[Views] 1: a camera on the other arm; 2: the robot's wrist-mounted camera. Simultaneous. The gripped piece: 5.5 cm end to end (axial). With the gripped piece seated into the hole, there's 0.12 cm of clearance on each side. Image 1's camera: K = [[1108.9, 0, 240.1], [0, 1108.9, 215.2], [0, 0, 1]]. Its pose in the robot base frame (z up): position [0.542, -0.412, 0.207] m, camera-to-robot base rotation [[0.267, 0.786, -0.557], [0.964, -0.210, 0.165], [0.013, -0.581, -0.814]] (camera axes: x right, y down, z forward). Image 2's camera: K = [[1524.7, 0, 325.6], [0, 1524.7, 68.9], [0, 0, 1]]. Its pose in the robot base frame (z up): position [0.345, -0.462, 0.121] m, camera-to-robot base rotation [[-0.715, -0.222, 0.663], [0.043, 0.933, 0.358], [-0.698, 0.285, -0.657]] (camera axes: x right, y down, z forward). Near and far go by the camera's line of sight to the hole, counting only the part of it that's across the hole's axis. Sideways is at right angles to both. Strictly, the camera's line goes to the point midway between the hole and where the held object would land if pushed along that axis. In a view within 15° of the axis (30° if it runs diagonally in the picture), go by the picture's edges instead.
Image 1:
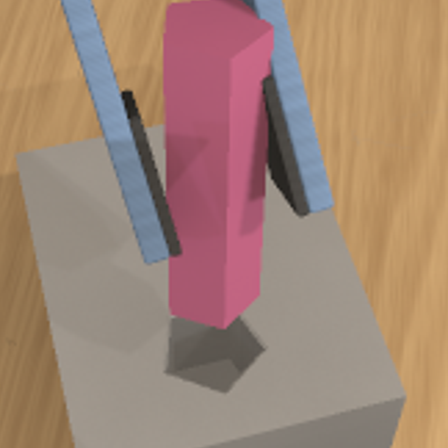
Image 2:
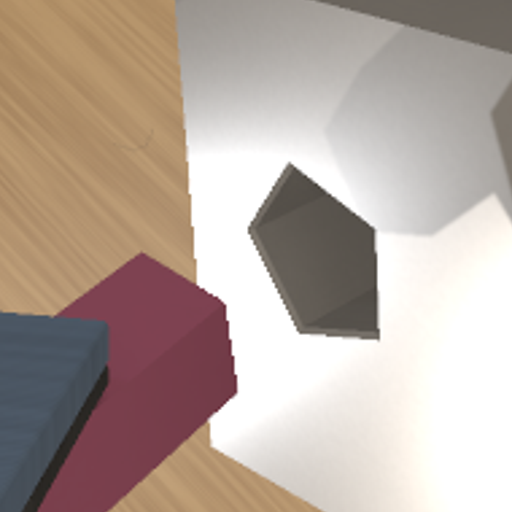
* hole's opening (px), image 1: (211, 344)
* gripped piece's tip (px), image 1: (210, 294)
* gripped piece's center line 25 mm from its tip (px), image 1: (212, 185)
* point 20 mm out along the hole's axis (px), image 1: (210, 288)
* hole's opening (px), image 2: (316, 259)
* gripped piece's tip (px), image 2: (175, 330)
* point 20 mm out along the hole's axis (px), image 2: (165, 337)
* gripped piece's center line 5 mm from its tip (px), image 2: (141, 358)
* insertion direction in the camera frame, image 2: [0.70, -0.28, 0.66]
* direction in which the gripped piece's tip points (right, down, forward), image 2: [0.55, -0.38, 0.74]
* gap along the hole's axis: 0.019 m
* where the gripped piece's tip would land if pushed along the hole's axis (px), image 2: (313, 258)
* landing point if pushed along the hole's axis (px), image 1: (211, 346)

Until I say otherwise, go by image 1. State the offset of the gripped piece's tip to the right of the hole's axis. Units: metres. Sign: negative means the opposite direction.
0.000

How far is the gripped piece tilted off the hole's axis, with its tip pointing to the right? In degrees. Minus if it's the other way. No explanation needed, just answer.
-1

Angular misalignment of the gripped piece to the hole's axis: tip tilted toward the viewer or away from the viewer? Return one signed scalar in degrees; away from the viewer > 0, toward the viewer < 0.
-11
